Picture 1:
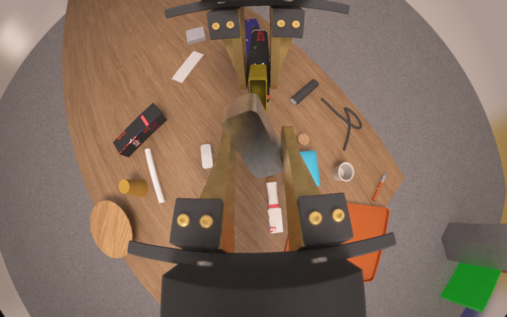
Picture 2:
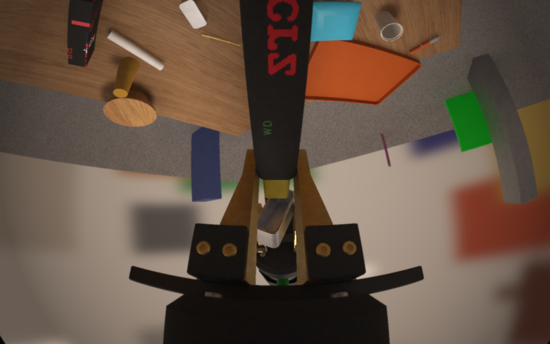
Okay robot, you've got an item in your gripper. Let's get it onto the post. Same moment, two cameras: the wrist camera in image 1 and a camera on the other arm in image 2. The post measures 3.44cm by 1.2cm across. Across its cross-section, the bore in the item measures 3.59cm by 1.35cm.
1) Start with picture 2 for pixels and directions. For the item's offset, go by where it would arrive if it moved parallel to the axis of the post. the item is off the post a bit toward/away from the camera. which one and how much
toward, 5.8 mm
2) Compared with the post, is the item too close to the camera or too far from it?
Too close
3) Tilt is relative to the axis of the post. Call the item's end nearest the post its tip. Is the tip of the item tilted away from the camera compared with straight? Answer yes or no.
yes
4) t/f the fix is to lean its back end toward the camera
false
